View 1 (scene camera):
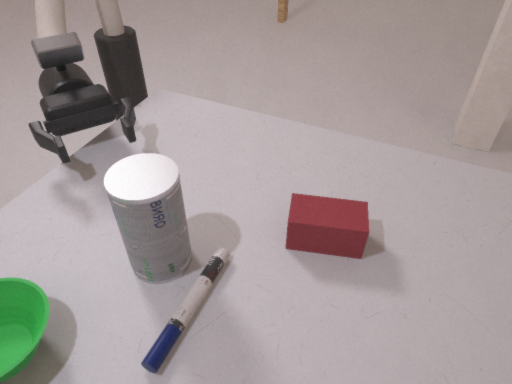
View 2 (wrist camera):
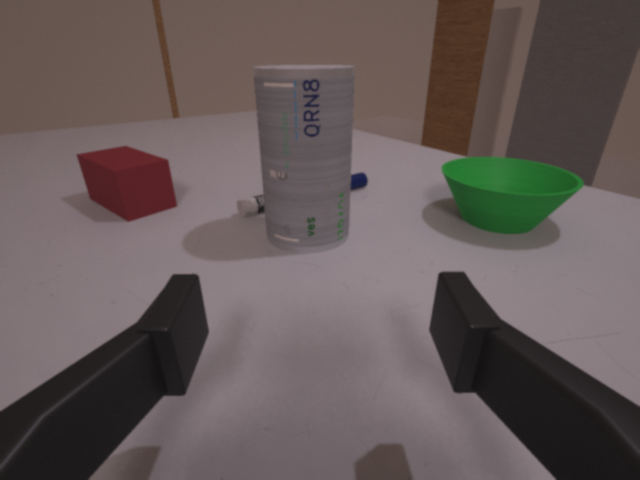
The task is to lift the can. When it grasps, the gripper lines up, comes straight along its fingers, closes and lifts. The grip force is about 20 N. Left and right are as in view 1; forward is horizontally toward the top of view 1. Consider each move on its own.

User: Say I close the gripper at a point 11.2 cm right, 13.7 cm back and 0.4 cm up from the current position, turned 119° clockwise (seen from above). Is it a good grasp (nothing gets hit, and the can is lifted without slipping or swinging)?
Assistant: No.

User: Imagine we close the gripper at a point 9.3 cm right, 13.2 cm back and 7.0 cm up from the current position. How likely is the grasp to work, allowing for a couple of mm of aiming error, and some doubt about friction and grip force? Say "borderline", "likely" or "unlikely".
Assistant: likely
